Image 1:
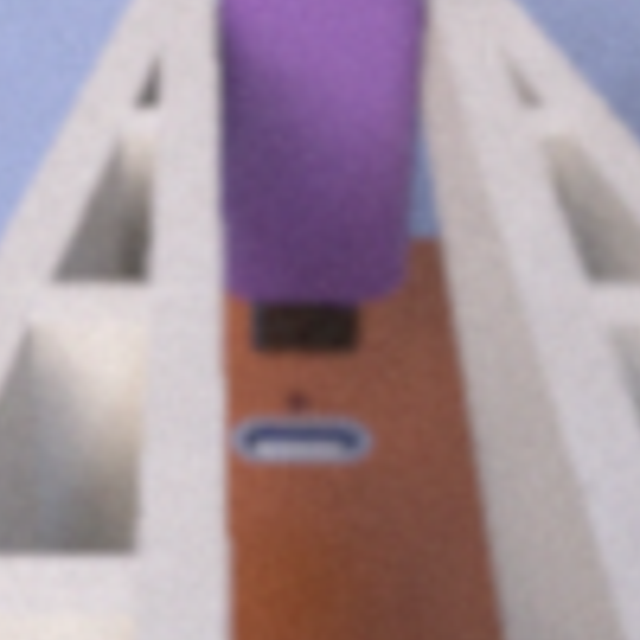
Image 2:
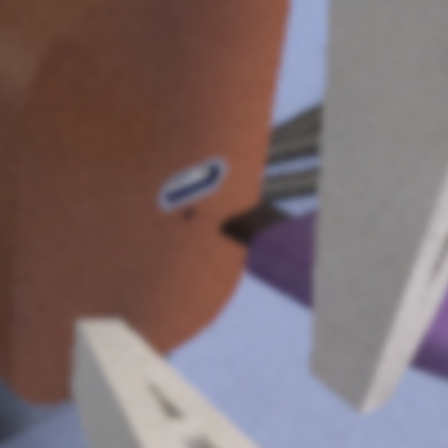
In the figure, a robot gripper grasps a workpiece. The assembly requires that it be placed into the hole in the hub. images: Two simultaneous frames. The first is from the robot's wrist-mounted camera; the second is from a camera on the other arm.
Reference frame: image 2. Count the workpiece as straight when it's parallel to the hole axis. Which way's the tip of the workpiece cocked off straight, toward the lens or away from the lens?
Away
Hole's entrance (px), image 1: (300, 440)
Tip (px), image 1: (304, 346)
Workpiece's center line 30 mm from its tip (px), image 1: (321, 16)
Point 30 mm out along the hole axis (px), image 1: (312, 106)
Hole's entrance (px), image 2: (192, 183)
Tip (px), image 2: (244, 217)
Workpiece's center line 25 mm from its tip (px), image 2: (408, 305)
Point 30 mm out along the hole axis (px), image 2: (377, 305)
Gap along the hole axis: 9.1 mm
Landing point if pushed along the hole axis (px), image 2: (192, 183)
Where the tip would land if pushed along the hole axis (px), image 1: (300, 440)
